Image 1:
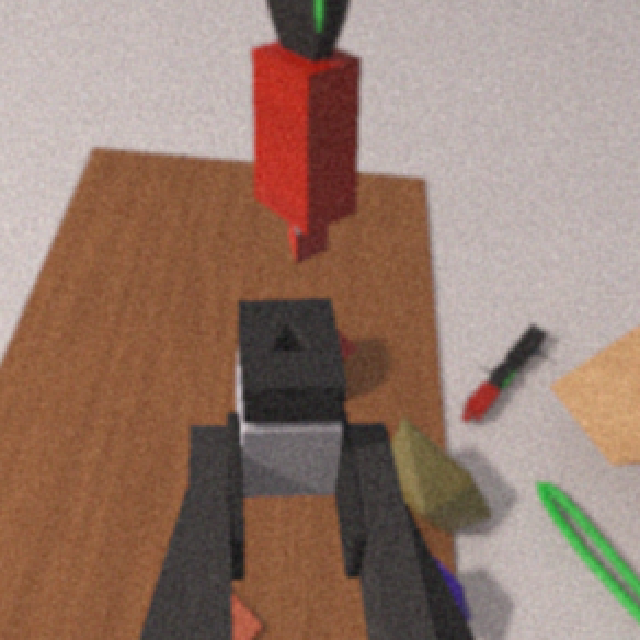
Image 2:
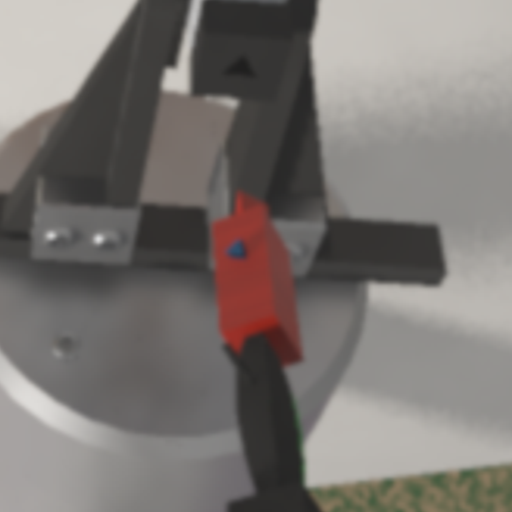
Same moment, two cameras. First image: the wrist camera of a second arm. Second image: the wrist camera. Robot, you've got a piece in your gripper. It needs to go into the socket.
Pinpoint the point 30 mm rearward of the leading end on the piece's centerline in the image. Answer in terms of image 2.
(268, 408)
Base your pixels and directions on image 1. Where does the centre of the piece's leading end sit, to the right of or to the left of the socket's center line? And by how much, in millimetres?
right, 1 mm
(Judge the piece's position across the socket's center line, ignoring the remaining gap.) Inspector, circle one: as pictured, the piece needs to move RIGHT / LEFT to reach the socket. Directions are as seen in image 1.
Left
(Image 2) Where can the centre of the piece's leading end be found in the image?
(247, 203)
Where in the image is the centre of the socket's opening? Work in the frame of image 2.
(240, 68)
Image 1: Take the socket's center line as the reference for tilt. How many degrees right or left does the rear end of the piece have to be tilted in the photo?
3° right.
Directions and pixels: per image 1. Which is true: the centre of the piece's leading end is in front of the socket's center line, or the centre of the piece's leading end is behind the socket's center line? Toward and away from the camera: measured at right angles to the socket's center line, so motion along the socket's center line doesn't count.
in front
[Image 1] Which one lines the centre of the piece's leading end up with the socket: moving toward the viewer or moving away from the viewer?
away
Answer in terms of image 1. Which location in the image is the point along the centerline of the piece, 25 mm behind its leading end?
(305, 23)
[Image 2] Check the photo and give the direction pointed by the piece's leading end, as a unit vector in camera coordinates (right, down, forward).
[-0.01, -0.57, 0.82]
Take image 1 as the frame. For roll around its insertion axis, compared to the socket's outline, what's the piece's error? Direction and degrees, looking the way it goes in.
Counterclockwise 32°
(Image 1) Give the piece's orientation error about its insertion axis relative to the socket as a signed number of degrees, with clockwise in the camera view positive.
-32°
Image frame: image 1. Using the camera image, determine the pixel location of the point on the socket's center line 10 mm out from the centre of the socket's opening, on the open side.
(293, 283)
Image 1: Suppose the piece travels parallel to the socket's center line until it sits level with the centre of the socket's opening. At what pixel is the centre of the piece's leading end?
(296, 366)
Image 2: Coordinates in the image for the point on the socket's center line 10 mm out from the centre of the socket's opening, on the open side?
(244, 129)
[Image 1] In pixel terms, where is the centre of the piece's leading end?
(304, 252)
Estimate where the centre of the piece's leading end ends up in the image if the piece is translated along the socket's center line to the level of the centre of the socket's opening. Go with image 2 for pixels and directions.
(239, 86)
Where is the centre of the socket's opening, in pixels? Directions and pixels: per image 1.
(289, 341)
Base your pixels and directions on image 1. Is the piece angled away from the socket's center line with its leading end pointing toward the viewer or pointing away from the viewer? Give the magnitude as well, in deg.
toward, 11 deg
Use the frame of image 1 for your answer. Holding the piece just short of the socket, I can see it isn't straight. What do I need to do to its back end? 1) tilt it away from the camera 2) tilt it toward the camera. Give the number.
2
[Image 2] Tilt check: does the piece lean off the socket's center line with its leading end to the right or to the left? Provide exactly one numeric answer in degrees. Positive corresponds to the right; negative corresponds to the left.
-1
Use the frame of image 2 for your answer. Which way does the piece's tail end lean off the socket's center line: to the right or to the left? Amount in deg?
right, 1 deg
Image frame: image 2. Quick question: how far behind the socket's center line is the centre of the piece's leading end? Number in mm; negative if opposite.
4
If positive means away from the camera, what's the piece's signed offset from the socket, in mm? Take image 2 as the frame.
+4 mm
